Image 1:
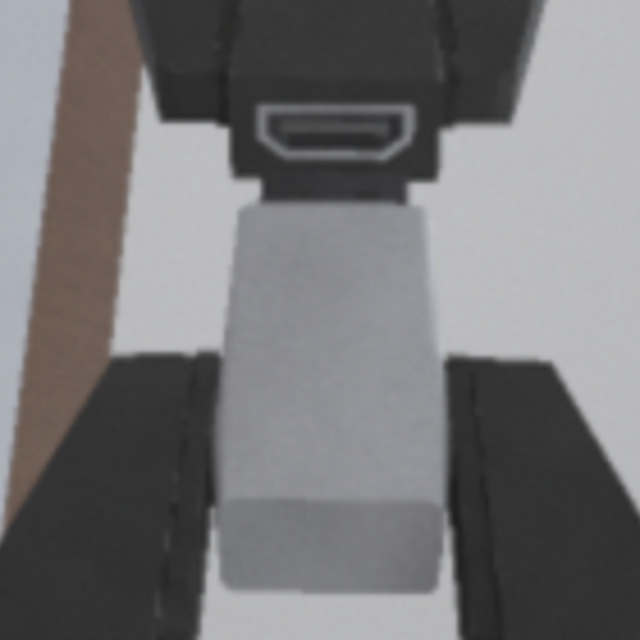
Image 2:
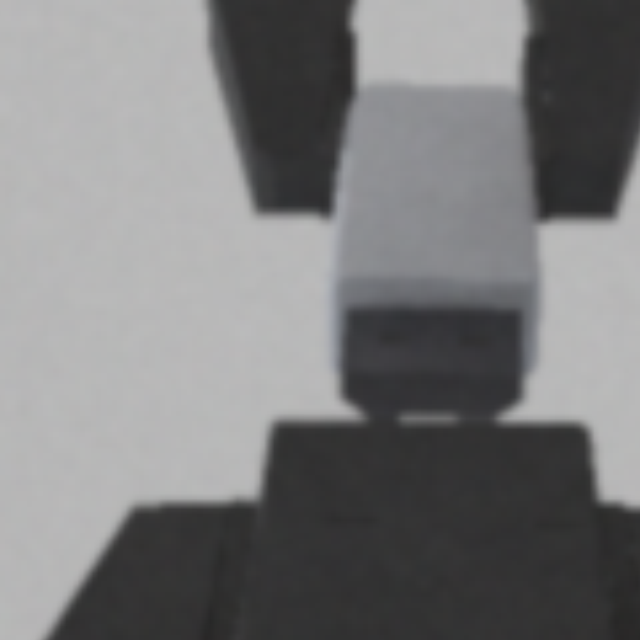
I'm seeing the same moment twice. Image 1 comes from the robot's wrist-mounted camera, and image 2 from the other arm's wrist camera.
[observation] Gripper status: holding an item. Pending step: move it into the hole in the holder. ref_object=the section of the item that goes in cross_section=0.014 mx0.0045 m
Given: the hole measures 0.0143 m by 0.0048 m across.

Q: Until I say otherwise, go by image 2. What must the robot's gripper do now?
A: It's lined up and straight, so slide it straight in.
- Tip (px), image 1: (334, 190)
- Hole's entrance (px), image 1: (335, 131)
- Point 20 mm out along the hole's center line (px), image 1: (333, 250)
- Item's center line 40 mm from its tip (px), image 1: (330, 511)
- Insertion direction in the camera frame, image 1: [0.02, -0.48, 0.88]
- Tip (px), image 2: (431, 398)
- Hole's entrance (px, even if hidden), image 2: (429, 492)
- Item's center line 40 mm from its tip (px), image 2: (437, 142)
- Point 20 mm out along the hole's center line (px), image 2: (433, 325)
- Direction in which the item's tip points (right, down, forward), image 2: [0.01, 0.46, -0.89]
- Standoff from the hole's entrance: 11 mm
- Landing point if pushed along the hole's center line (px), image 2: (429, 492)
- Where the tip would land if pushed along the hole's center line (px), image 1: (335, 131)
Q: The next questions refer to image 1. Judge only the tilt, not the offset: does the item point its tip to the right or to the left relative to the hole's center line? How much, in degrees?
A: 0°
